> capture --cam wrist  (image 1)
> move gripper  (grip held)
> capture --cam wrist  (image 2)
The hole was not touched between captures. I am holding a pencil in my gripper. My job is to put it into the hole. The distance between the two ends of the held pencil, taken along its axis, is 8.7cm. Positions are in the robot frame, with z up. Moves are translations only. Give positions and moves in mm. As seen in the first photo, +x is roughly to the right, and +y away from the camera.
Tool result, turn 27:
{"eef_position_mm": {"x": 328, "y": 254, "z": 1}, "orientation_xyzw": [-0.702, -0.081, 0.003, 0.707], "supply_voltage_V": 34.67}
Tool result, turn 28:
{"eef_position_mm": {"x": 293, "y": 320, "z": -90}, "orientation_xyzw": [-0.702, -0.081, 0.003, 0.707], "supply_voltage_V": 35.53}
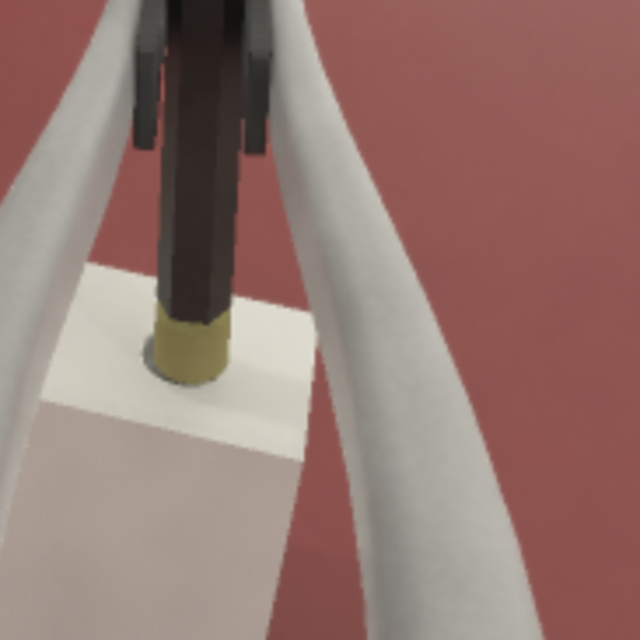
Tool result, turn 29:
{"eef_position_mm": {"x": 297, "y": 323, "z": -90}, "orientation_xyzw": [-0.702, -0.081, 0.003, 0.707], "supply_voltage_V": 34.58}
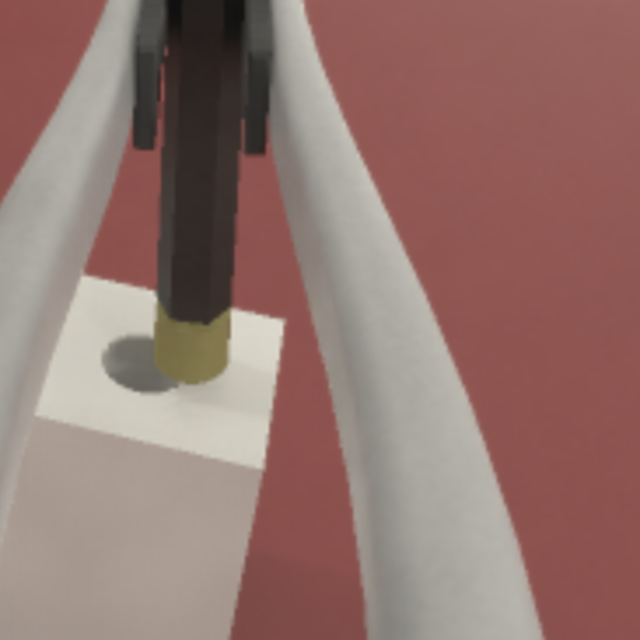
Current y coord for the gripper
323
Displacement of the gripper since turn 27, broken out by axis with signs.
{"x": -31, "y": 69, "z": -91}
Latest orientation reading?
[-0.702, -0.081, 0.003, 0.707]
